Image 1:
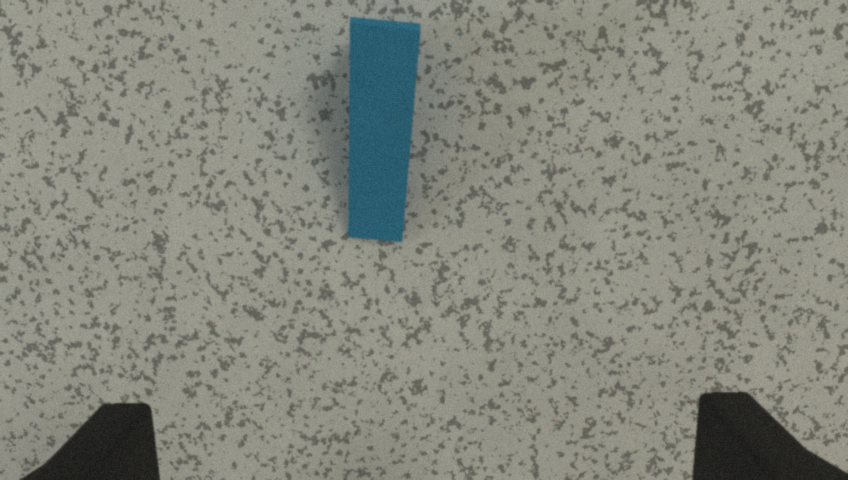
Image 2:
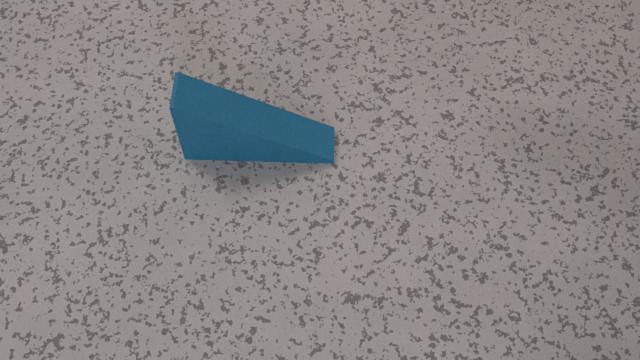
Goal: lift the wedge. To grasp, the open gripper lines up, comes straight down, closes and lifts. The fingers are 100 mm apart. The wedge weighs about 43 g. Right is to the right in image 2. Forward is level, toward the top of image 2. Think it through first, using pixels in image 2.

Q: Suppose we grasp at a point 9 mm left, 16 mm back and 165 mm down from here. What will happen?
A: Open fingertips: (311, 80) and (325, 229)
Their height above the table: -10 mm
Way in: a finger hits the table at (309, 225).
Answer: A finger hits the table on the way in.
